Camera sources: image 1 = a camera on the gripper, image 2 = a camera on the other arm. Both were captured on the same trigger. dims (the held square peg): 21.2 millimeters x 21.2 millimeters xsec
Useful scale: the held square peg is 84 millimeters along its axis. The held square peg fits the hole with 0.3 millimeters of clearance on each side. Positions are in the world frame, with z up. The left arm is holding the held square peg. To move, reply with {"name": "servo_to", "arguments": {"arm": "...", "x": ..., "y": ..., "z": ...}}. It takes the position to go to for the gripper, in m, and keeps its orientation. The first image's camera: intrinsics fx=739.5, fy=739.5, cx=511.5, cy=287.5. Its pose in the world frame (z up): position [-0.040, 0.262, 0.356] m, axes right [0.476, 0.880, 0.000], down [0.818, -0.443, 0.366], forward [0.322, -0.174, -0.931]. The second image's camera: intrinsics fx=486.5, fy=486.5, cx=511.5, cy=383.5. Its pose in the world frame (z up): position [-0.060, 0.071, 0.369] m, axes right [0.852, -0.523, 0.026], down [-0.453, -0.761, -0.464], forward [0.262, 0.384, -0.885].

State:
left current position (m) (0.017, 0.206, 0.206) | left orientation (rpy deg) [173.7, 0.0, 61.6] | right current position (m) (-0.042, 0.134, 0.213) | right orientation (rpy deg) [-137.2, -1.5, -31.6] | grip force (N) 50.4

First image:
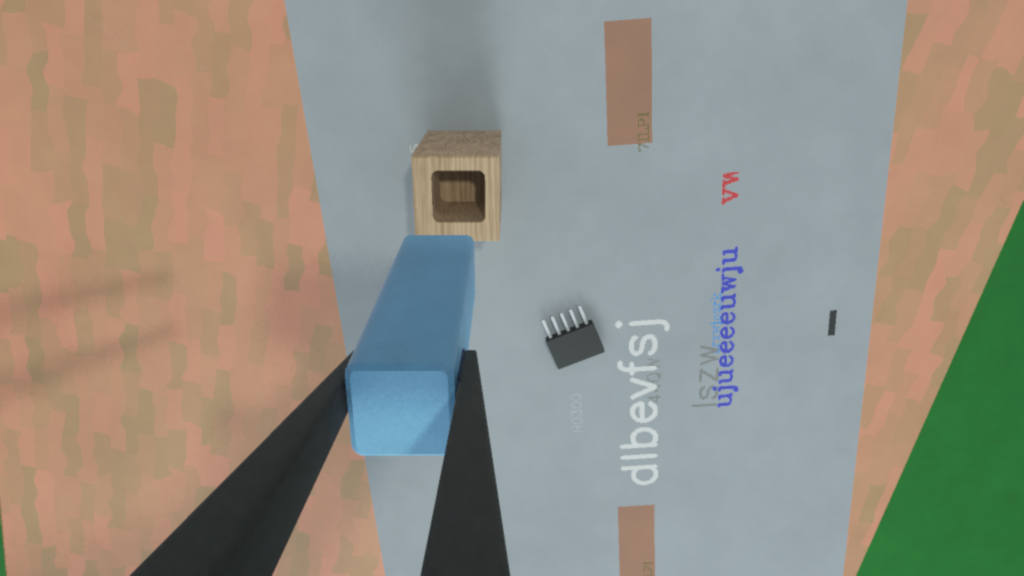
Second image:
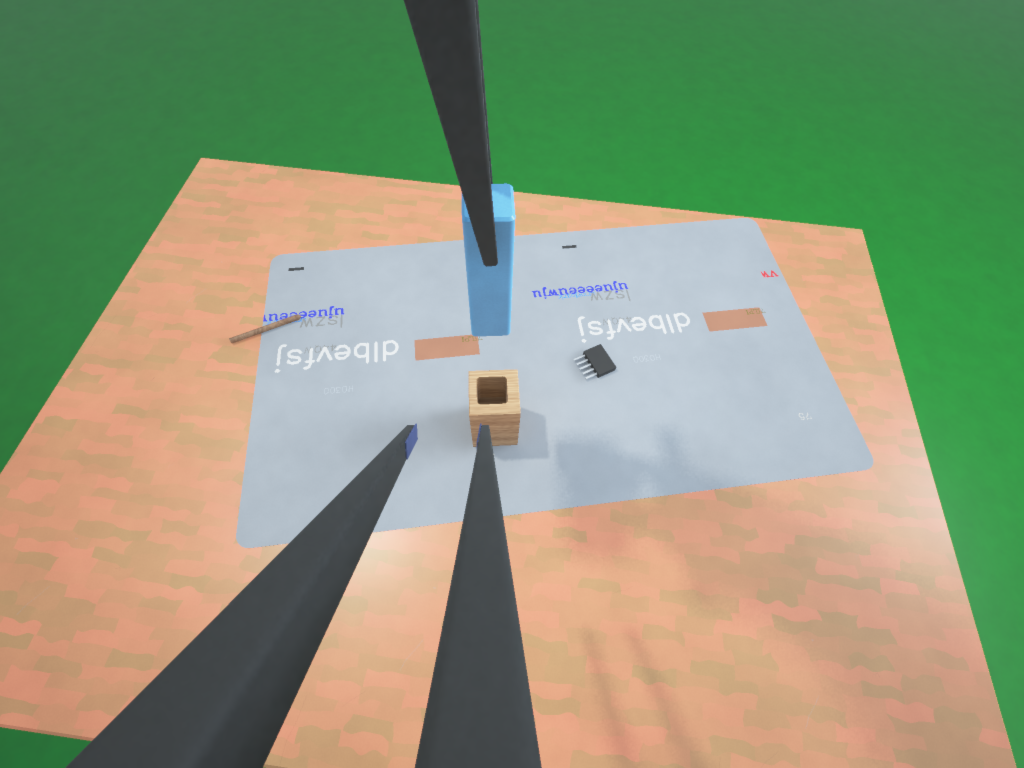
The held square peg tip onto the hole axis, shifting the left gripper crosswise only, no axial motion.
{"name": "servo_to", "arguments": {"arm": "left", "x": 0.017, "y": 0.206, "z": 0.206}}
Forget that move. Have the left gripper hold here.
{"name": "servo_to", "arguments": {"arm": "left", "x": 0.017, "y": 0.206, "z": 0.206}}
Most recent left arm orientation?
[173.7, 0.0, 61.6]
